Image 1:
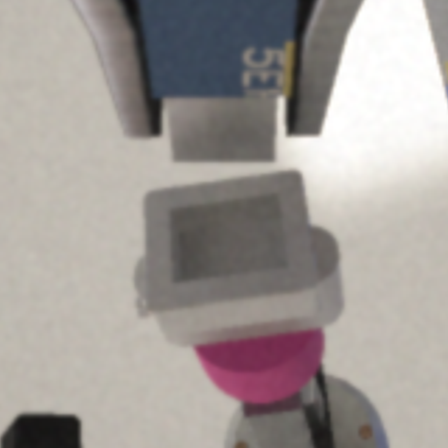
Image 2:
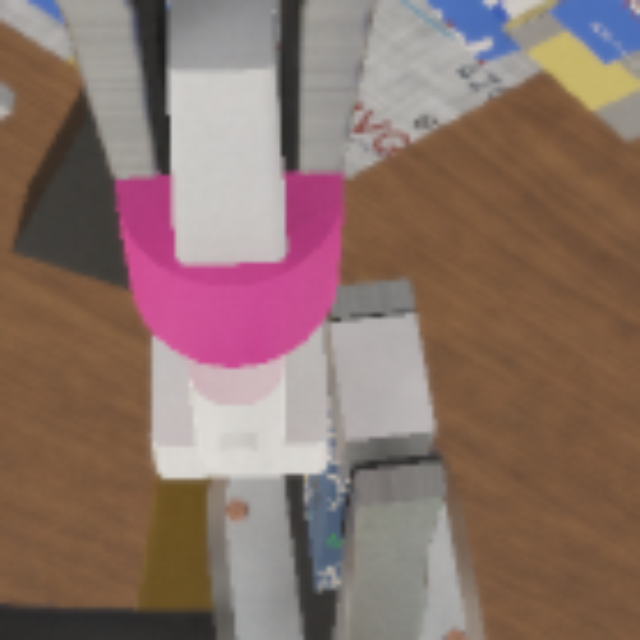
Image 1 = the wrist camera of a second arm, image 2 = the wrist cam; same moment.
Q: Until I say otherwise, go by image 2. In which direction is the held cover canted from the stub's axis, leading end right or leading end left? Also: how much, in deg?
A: 1° right
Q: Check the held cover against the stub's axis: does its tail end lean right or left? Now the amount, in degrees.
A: 1° left
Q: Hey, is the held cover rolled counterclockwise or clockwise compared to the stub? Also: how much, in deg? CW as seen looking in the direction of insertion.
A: 5° clockwise
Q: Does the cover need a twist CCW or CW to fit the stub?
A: It needs a 5° twist CCW.
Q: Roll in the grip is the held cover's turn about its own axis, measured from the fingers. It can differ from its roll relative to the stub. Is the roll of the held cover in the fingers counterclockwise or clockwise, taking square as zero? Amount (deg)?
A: 0°
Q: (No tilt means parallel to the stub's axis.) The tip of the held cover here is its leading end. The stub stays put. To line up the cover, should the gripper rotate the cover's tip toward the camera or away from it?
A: Rotate the tip 8° away from the camera.
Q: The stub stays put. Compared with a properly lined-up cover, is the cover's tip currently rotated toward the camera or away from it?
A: The tip is rotated 8° toward the camera.
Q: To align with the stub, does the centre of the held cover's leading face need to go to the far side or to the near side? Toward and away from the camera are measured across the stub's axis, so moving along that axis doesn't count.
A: Far side
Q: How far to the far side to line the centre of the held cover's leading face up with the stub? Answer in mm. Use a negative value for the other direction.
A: 3
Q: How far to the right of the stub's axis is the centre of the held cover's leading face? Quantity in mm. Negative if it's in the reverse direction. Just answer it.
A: -19
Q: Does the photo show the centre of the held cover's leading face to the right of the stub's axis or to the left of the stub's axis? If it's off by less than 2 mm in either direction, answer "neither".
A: Left
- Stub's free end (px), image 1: (224, 132)
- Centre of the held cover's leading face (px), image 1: (226, 237)
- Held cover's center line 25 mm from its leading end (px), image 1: (247, 299)
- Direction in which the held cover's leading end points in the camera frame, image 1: [-0.13, -0.54, -0.83]
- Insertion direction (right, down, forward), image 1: [0.00, -0.56, -0.83]
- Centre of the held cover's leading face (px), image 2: (240, 382)
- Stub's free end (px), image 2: (381, 375)
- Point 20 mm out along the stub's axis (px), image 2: (392, 323)
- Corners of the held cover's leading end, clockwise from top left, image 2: (160, 298), (318, 293), (328, 474), (156, 480)
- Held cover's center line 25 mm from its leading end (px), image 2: (235, 289)
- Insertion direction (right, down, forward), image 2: [0.00, 0.46, 0.89]
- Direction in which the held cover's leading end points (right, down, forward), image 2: [0.00, 0.57, 0.82]
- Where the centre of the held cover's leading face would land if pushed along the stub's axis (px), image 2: (241, 387)
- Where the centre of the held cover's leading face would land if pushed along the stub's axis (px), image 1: (226, 231)
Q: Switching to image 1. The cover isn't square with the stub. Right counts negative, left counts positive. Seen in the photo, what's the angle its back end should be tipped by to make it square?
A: 8°
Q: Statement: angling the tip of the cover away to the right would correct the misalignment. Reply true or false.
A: true
